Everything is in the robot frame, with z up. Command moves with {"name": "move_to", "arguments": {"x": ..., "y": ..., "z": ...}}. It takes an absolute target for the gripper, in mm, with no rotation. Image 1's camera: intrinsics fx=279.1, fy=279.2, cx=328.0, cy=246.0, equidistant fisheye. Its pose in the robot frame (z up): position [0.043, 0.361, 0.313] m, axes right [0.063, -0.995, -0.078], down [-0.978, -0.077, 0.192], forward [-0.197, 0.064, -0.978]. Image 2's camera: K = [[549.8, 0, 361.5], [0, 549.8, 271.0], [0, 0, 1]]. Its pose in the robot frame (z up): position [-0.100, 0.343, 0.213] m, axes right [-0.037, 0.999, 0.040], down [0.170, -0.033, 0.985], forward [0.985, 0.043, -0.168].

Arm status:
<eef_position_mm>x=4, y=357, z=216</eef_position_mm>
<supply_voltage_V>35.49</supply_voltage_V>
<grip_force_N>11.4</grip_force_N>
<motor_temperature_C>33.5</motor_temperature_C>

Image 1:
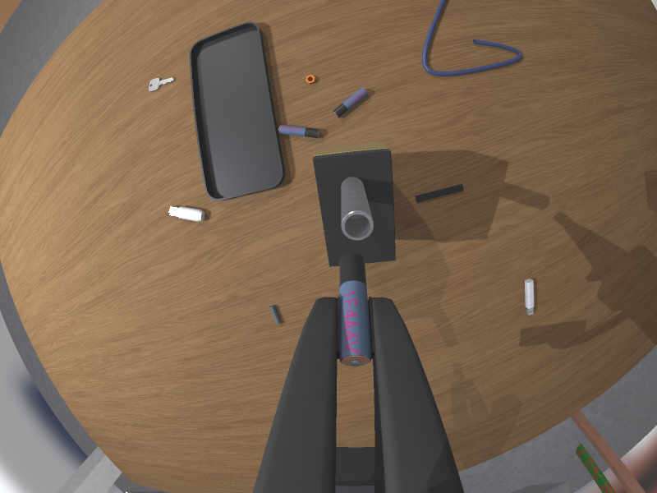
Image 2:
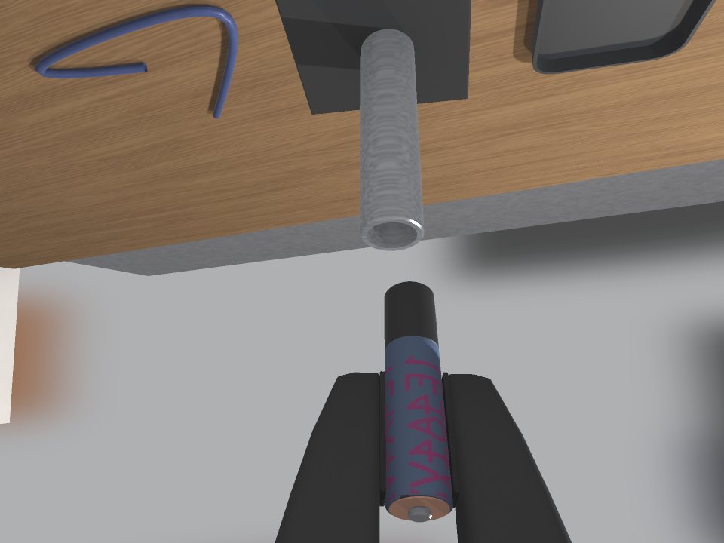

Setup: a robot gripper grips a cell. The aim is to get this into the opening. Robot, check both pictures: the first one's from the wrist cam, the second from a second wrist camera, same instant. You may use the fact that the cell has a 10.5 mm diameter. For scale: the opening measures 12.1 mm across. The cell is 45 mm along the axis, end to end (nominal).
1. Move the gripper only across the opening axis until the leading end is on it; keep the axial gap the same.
{"name": "move_to", "arguments": {"x": 11, "y": 354, "z": 218}}
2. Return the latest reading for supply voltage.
35.49 V
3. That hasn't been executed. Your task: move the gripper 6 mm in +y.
{"name": "move_to", "arguments": {"x": 4, "y": 363, "z": 216}}
